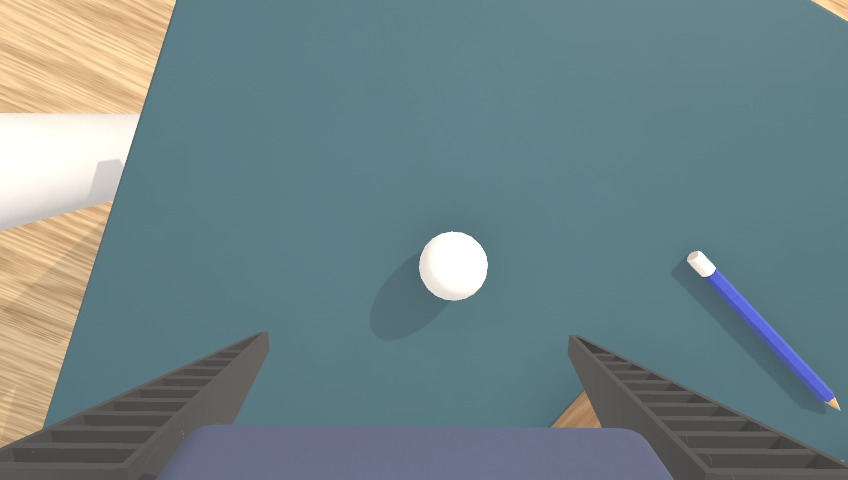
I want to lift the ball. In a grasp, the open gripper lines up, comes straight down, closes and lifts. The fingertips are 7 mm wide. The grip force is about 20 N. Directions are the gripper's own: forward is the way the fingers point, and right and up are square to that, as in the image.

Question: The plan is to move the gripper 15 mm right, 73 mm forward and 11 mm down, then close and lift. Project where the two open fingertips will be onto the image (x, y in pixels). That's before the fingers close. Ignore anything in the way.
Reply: [348, 294] and [551, 296]

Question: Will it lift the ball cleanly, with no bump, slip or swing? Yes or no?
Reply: No

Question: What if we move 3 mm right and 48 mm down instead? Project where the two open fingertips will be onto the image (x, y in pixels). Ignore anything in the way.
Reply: [285, 468] and [563, 471]
